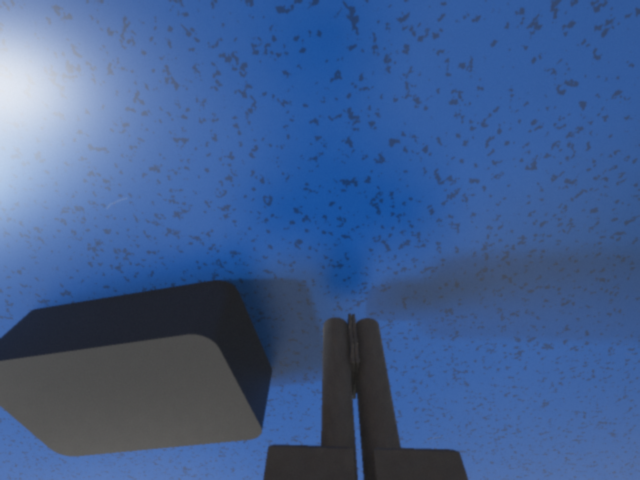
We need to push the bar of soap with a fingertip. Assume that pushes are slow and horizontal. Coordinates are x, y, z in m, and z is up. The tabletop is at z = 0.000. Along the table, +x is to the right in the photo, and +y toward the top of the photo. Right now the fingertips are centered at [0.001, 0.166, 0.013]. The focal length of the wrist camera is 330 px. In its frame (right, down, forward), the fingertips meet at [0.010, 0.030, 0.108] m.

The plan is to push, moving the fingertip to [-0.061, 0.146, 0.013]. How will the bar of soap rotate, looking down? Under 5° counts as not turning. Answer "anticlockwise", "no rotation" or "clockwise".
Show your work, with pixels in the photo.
The push goes from [350, 331] to [177, 369].
In the photo, it goes mostly left.
The center of mass is at [140, 373].
The push's line passes through the center of mass.
Pushing left, through the center of mass, slides it with almost no turn.
Answer: no rotation

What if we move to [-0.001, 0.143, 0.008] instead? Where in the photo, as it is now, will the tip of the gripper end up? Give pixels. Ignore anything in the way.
[341, 365]

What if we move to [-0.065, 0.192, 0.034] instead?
[82, 316]
